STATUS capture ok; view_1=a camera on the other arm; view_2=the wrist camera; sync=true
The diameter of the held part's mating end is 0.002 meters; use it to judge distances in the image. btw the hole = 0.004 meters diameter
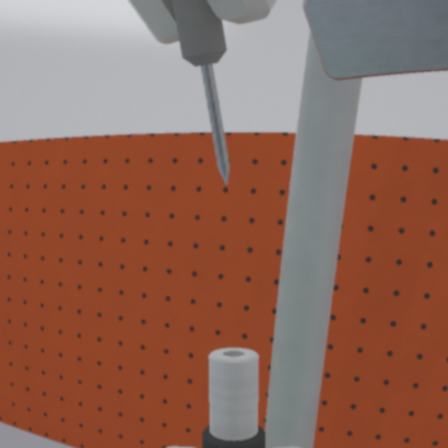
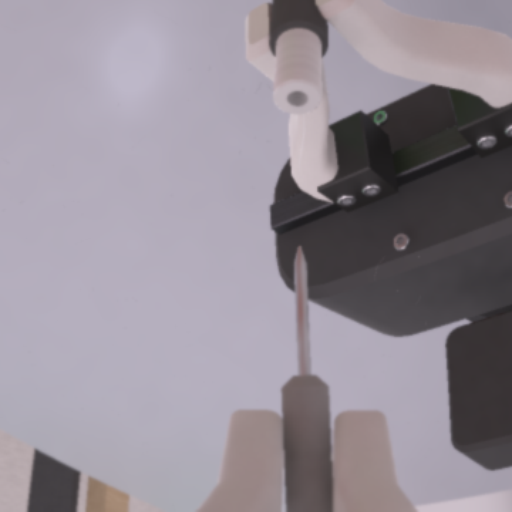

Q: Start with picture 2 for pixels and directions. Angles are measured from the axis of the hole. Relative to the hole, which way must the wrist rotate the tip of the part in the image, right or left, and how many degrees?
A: Right, 3 degrees
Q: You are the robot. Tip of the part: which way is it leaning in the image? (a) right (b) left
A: b
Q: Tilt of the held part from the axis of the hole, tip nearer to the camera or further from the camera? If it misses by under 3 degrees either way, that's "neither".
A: Nearer
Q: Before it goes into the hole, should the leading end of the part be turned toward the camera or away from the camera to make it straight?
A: away
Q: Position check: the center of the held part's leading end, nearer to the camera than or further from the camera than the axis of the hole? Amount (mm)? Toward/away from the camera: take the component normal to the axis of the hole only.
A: Further, 3 mm
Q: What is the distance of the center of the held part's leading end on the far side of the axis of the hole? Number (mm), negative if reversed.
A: +3
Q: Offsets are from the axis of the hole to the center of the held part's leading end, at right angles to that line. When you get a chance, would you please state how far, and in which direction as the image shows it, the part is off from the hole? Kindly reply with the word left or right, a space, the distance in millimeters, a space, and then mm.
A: right 1 mm
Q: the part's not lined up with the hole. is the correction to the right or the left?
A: to the left
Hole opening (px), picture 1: (233, 353)
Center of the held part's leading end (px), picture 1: (226, 184)
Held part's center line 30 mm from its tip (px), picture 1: (196, 7)
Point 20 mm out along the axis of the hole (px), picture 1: (233, 242)
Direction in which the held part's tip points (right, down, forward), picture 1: [0.16, 0.91, 0.38]
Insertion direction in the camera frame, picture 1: [0.00, 1.00, 0.09]
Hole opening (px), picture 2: (297, 98)
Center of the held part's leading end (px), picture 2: (299, 246)
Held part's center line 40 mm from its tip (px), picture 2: (309, 502)
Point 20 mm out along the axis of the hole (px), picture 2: (295, 184)
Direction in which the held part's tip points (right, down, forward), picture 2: [-0.04, -0.94, 0.34]
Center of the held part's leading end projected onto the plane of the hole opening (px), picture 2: (301, 110)
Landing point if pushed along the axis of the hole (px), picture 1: (227, 358)
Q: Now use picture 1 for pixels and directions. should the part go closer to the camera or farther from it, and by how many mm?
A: farther from the camera, 3 mm
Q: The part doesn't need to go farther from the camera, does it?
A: Yes, it does.
